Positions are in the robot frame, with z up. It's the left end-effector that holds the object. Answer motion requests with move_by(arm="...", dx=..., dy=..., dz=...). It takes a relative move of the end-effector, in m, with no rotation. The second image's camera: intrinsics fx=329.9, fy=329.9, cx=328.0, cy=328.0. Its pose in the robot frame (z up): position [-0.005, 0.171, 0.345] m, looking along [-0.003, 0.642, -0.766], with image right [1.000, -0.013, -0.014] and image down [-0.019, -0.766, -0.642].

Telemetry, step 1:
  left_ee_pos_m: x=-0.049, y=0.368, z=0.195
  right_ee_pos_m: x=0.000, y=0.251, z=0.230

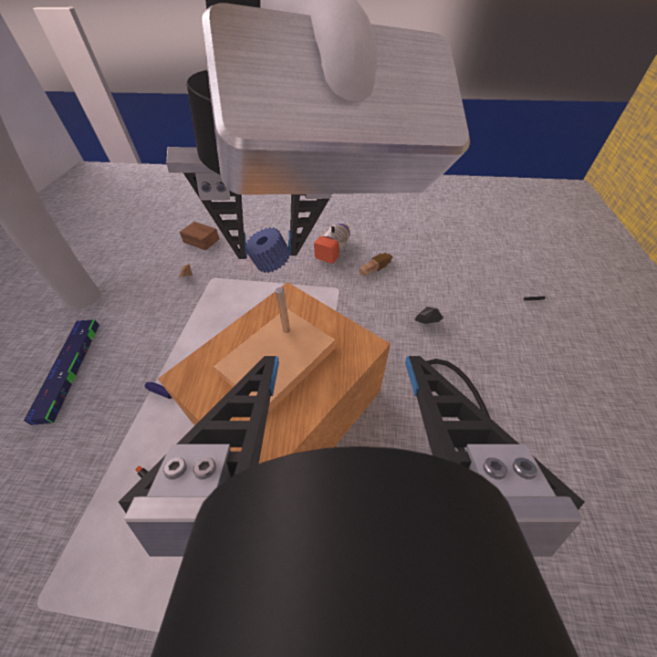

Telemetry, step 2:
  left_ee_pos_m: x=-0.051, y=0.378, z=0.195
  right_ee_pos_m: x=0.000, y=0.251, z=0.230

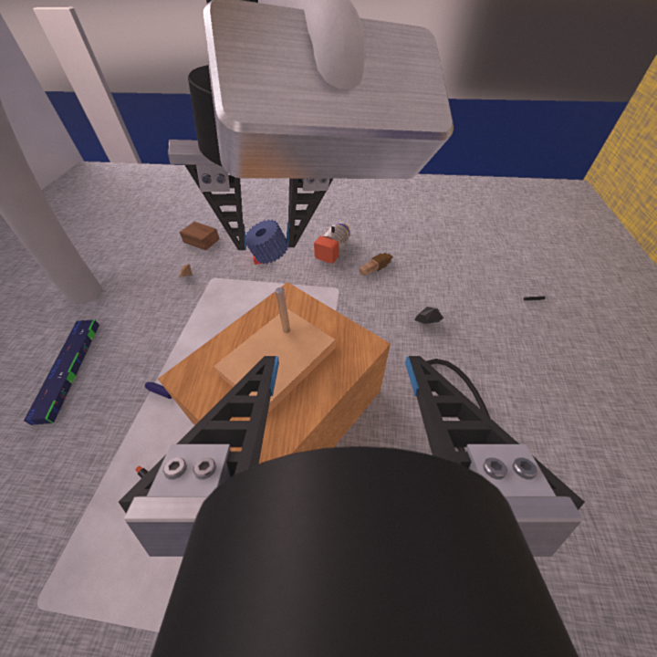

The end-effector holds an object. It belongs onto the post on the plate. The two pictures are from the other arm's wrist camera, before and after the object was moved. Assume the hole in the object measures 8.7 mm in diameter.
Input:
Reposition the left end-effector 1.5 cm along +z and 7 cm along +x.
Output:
move_by(arm="left", dx=0.070, dy=0.000, dz=0.015)
